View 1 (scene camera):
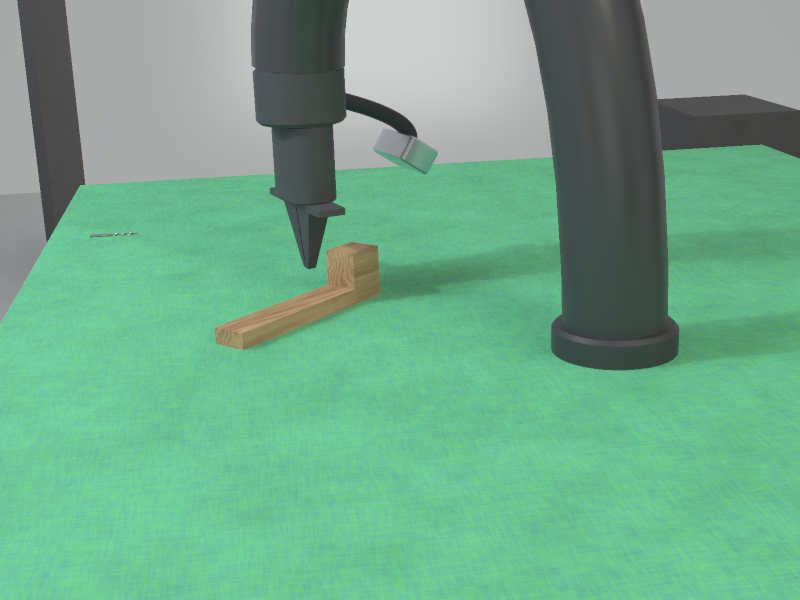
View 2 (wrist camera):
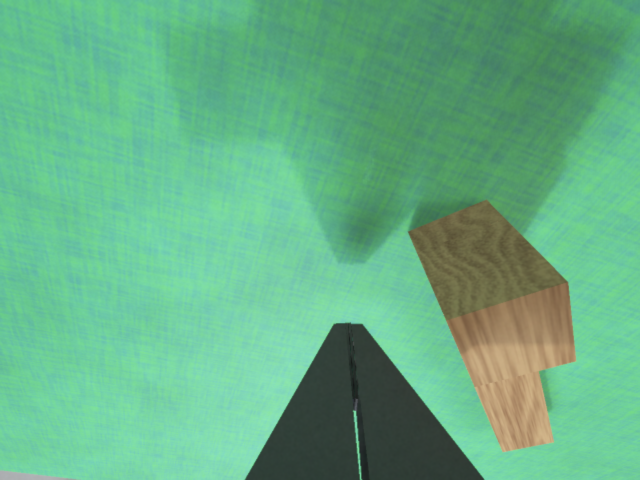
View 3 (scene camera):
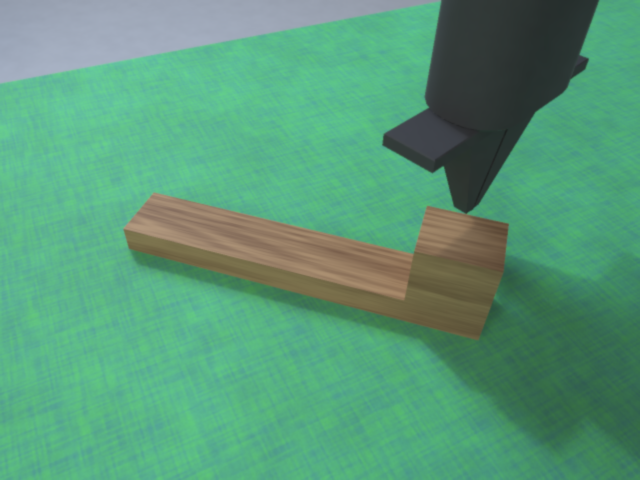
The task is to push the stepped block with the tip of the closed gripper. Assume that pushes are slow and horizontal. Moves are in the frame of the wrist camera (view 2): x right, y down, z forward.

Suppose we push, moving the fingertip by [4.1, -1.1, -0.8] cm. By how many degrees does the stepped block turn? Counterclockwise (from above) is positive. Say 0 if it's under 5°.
-14
